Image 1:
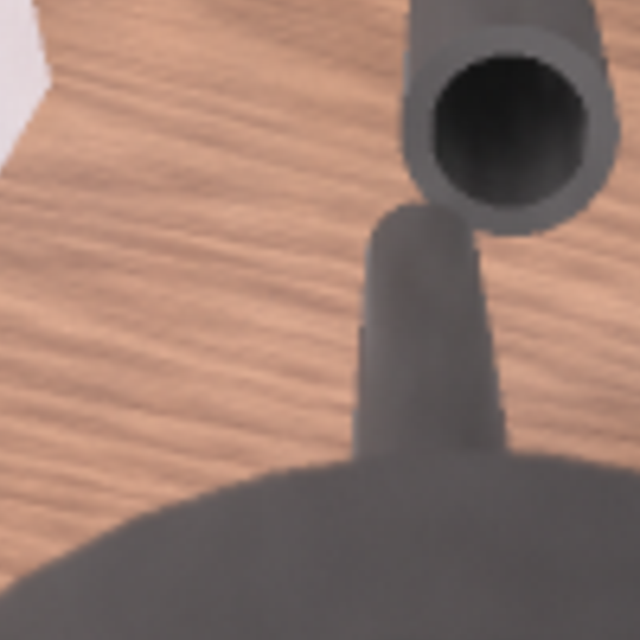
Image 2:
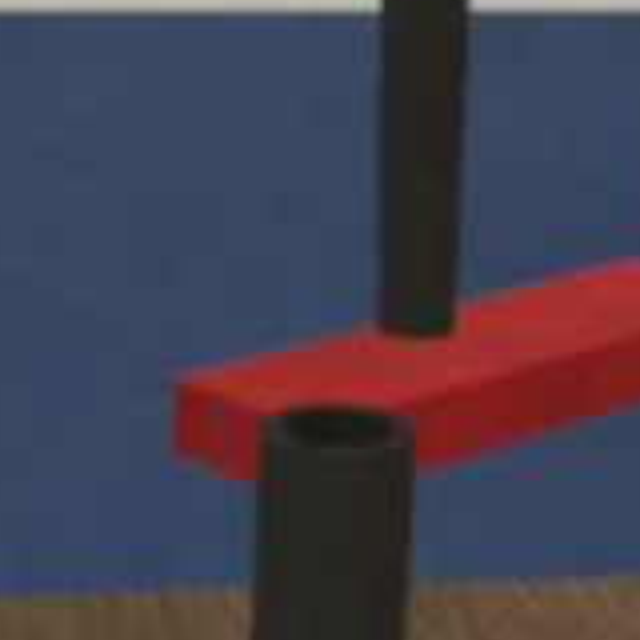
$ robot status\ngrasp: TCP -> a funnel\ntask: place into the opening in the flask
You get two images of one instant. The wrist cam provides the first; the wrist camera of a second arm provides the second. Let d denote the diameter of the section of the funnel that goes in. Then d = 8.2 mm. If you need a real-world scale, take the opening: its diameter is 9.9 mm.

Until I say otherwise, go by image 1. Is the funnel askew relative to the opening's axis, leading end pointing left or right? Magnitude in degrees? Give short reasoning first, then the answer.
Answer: Leading end at (422, 255)
30 mm back along its center line: (431, 475)
If it were straight, that would be at (412, 483)
The difference has a component of 18.9 px right
At about 21.8 px/mm, that's 18.9 / 21.8 = 0.9 mm
Its tail end leans asin(0.9 / 30) = 2° that way, so its leading end points left
Answer: left, 2°
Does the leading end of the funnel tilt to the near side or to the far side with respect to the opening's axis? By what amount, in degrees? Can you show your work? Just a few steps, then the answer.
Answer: If it were straight, the funnel would be seen about 20° from end-on
It's seen about 19° from end-on
Its tail end leans 20 - 19 = 1° to the near side, so its leading end points to the far side
Answer: far side, 1°
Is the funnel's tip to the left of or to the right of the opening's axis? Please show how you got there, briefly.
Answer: Leading end at (422, 255), opening at (509, 131)
Gap along the axis ≈ 10.1 mm
Pushed straight in, it lands at (424, 199)
Its miss has a component of 85.8 px left
Scale that way ≈ 16.1 px/mm
Offset = 85.8 / 16.1 = 5.3 mm
Answer: left
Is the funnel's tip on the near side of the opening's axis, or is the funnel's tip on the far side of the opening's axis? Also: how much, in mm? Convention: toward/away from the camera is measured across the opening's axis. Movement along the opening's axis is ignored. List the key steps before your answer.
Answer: Image 1: leading end at (422, 255), opening at (509, 131)
Image 2: leading end at (416, 329), opening at (338, 428)
Let g be the gap along the axis, d the offset away from image 1's camera, and s the offset to the right in image 1
s ≈ -5.3 mm
In image 1 it looks 6.8 mm out along the axis: 0.3 g + 0.95 d + 0.06 s = 6.8
In image 2 it looks 8.6 mm out along the axis: 0.94 g + 0.15 d + 0.29 s = 8.6
Solving: g = 10.1 mm, d = 4.3 mm
Answer: far side, 4.3 mm
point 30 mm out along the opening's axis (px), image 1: (522, 311)
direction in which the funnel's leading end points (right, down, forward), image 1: [0.00, -0.15, 0.99]
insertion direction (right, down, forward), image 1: [0.03, -0.17, 0.99]
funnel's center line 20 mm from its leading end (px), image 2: (422, 98)
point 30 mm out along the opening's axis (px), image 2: (353, 90)
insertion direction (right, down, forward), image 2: [-0.04, 0.97, 0.25]
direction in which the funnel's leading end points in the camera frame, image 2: [-0.01, 0.97, 0.23]
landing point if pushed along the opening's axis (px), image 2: (410, 442)
